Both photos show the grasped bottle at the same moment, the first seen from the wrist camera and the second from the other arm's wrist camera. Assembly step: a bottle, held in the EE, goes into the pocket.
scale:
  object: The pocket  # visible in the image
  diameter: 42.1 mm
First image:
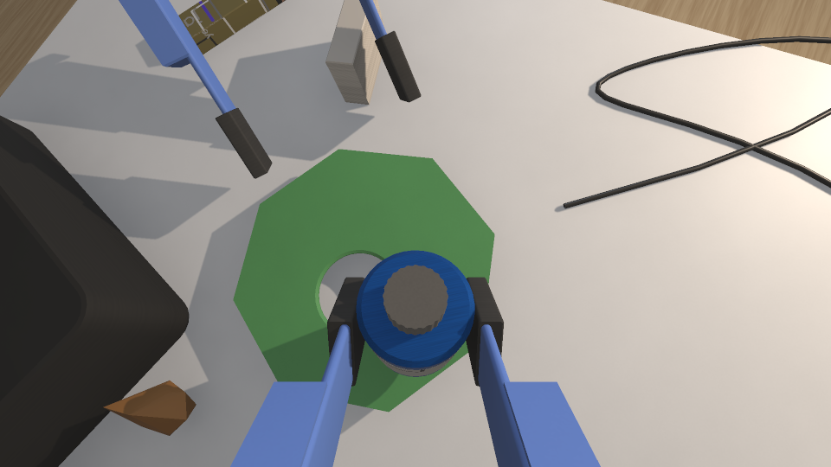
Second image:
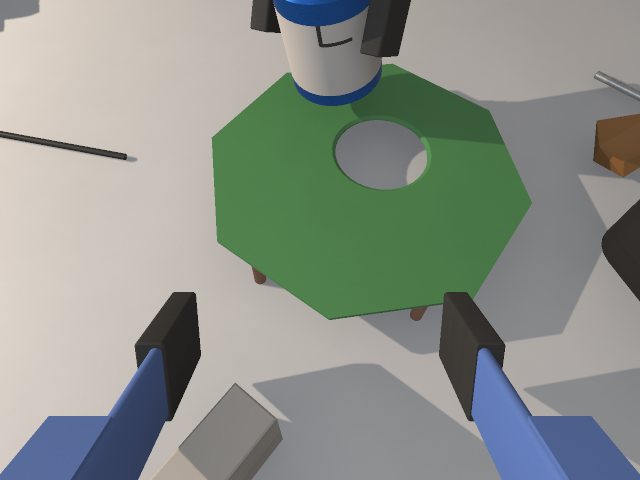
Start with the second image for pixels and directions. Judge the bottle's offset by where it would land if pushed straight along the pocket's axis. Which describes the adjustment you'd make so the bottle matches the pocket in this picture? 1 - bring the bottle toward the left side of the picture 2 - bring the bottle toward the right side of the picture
2

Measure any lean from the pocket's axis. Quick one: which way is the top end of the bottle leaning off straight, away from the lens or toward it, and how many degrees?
Toward the lens, 4.8°

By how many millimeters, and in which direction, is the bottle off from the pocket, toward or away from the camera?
30 mm away from the camera

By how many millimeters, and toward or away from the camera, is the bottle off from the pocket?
30 mm away from the camera.

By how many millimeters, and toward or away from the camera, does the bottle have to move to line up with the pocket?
30 mm toward the camera.

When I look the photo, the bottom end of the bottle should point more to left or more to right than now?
left

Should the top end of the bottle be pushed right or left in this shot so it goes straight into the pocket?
Right.
